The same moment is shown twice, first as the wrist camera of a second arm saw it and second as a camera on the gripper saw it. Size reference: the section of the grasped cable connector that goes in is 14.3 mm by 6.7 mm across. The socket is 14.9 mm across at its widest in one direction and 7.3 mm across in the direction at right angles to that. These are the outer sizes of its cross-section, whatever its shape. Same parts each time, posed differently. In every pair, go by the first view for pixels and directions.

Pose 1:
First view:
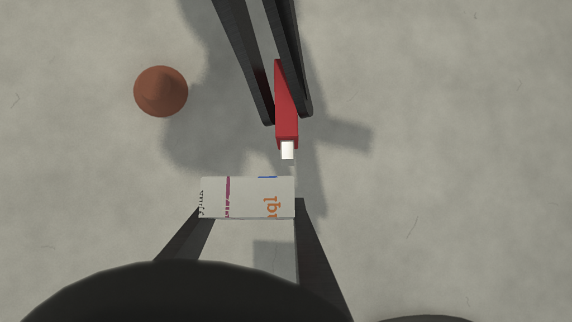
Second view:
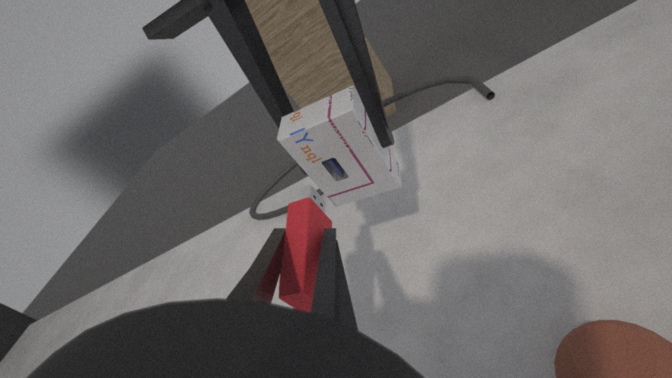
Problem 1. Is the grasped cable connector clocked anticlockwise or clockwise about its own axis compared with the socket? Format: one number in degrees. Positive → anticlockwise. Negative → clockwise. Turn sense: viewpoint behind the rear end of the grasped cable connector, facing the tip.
-2
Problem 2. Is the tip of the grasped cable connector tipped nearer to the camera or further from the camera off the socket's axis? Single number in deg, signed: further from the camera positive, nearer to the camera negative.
-2
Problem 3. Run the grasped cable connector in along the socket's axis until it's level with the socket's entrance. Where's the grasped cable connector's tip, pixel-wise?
(288, 184)
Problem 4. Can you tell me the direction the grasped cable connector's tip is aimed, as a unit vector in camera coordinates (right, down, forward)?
[0.03, 0.97, -0.24]
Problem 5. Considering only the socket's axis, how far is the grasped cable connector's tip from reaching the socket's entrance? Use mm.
11 mm

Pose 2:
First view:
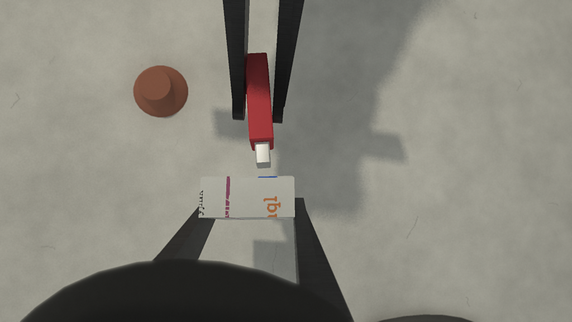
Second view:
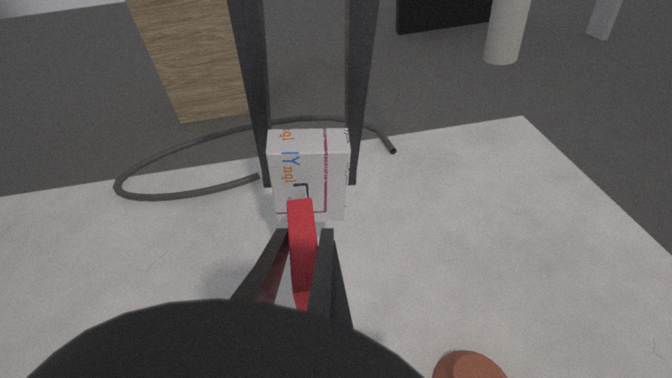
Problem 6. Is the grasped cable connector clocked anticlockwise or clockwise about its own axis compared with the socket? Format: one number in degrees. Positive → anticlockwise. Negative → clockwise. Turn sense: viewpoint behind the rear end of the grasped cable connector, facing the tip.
3
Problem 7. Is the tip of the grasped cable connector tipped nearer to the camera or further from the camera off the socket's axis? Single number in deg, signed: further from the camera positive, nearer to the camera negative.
1
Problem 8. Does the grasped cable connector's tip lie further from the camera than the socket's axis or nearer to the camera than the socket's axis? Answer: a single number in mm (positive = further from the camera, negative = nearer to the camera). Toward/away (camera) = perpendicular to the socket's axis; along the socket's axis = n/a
-7
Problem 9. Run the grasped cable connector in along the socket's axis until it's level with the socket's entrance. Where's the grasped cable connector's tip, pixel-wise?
(263, 182)
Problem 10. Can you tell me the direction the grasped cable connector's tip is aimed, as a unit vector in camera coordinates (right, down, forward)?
[0.08, 0.98, -0.19]
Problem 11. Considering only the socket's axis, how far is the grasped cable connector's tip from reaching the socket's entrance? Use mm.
8 mm

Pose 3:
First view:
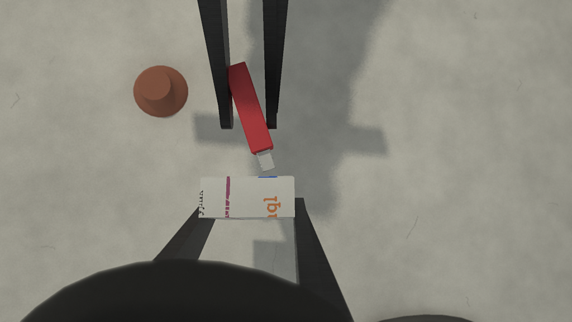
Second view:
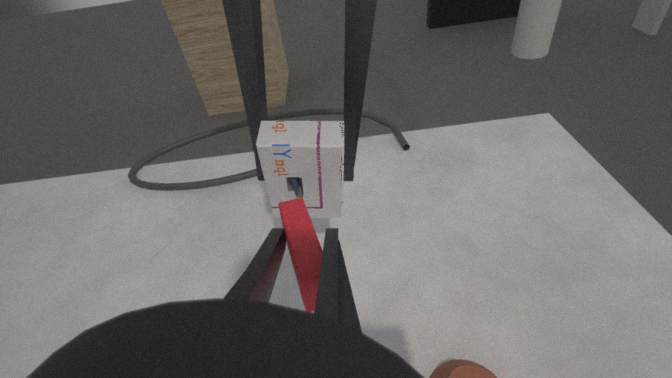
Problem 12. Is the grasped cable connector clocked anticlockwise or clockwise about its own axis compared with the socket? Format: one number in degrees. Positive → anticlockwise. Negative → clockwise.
1
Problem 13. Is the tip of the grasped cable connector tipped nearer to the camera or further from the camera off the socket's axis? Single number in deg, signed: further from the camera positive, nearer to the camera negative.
11
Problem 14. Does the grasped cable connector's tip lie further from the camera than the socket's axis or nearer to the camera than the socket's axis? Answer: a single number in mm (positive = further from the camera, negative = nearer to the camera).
2
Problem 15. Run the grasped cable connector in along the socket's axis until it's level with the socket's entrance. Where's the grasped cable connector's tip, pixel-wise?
(269, 185)
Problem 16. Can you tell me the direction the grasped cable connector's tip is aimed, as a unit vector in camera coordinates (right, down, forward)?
[0.32, 0.95, 0.00]
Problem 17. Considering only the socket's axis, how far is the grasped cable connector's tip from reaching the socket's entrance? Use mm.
8 mm

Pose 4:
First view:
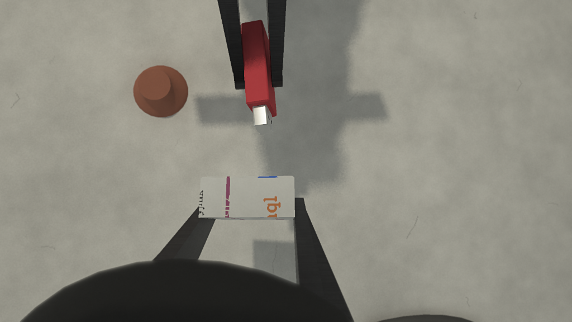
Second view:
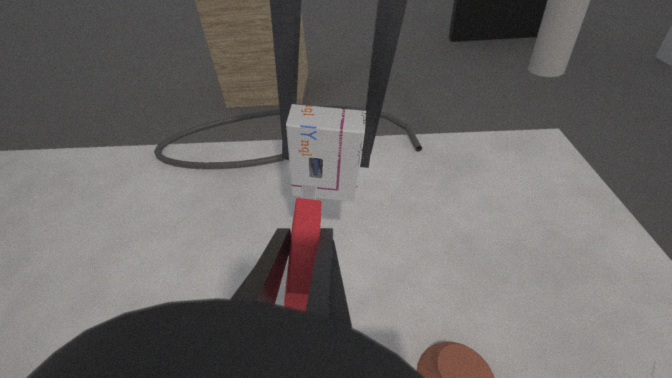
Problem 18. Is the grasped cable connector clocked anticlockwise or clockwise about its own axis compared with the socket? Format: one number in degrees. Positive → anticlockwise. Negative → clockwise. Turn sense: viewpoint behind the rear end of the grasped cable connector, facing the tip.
-8
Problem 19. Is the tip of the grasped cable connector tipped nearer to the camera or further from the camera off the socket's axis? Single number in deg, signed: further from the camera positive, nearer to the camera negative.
-1
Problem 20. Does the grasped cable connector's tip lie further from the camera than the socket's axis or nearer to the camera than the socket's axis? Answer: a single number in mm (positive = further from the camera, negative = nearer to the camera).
-8
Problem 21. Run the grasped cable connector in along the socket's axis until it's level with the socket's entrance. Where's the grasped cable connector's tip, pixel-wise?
(263, 182)
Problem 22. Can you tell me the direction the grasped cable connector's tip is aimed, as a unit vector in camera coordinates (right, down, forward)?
[0.09, 0.97, -0.22]
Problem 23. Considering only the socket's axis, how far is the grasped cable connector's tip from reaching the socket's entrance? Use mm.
25 mm

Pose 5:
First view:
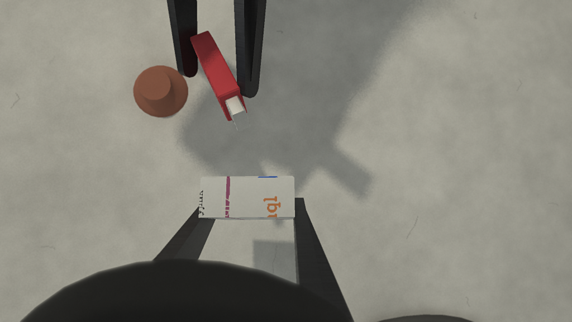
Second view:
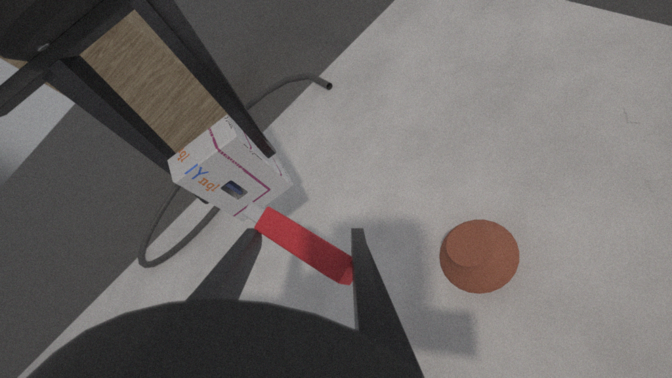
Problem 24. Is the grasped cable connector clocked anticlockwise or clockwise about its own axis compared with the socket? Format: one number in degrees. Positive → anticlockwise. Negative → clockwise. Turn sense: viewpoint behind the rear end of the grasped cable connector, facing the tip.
0
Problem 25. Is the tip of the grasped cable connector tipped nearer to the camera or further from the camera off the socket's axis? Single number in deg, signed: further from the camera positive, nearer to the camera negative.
-17
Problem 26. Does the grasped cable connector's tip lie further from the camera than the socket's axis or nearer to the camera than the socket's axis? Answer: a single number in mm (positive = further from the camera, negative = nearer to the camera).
-10
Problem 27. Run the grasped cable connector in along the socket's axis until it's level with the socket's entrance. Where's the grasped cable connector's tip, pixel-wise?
(240, 181)
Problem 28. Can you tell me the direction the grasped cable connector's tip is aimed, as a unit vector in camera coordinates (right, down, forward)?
[0.44, 0.81, -0.39]
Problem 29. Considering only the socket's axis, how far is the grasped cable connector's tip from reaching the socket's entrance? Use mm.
28 mm
